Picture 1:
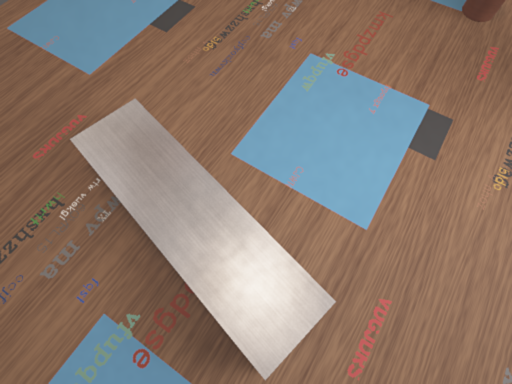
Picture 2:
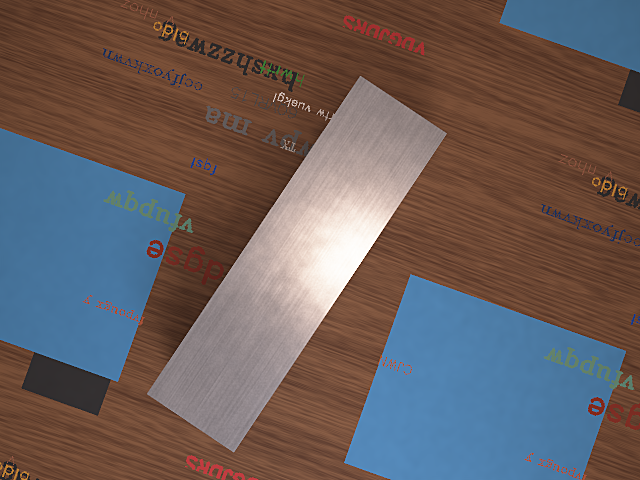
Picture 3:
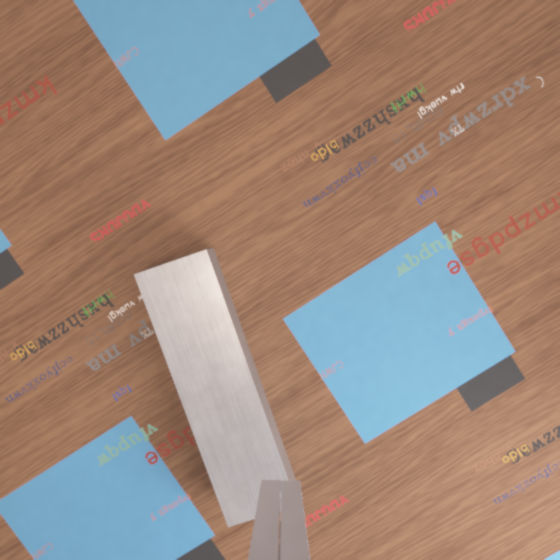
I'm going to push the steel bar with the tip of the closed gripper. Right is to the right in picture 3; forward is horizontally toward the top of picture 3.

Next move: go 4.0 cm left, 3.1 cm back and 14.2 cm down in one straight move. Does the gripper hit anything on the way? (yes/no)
yes
